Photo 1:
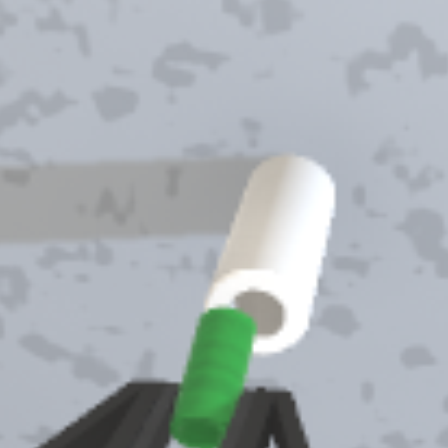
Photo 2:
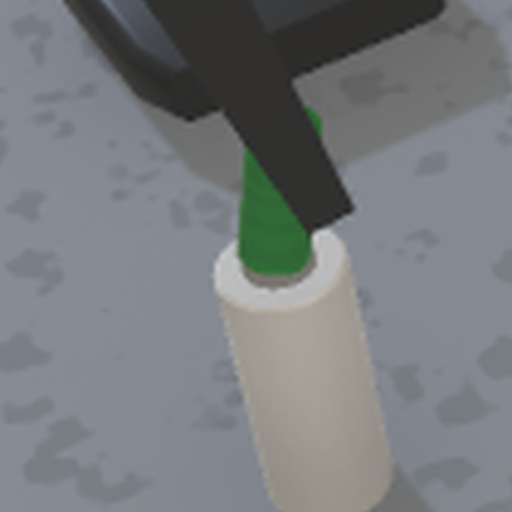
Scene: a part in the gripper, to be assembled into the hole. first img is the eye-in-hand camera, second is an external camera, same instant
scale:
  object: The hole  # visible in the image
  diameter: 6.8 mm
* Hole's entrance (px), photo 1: (256,314)
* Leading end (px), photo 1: (227,326)
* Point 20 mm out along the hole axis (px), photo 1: (222,431)
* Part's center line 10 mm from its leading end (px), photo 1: (209,399)
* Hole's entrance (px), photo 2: (280,263)
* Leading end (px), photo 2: (274,253)
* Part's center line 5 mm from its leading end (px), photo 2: (277,208)
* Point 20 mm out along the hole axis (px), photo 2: (239,91)
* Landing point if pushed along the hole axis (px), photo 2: (281,283)
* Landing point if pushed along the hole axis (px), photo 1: (233,307)
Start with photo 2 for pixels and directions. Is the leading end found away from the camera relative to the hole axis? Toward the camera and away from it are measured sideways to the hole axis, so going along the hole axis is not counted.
No
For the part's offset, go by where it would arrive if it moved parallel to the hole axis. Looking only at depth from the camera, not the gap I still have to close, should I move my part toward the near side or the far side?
Toward the far side.
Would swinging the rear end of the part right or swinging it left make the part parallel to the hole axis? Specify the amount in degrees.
Left, 14°
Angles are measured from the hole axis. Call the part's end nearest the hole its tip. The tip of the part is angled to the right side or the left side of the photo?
It is angled to the left side.
